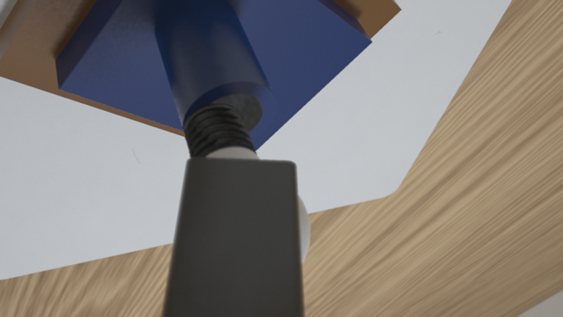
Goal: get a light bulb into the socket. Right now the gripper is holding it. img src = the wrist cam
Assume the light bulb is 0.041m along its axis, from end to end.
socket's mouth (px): (231, 118)
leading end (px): (213, 125)
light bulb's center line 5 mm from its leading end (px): (218, 140)
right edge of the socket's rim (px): (262, 107)
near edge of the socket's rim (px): (224, 96)
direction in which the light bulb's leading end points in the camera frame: [-0.29, -0.72, 0.63]
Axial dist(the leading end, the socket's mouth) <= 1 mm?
yes
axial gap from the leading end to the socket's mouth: 0.7 mm
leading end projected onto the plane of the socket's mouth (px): (212, 122)
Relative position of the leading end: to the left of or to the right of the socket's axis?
left
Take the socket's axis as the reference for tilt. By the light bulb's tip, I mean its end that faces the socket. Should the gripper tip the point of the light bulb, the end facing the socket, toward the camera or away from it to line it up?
Toward the camera
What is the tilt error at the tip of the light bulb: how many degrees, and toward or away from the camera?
5° away from the camera
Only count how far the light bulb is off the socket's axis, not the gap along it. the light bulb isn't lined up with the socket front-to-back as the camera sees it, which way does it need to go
back, away from the camera
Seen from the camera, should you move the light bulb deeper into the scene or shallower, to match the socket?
Deeper
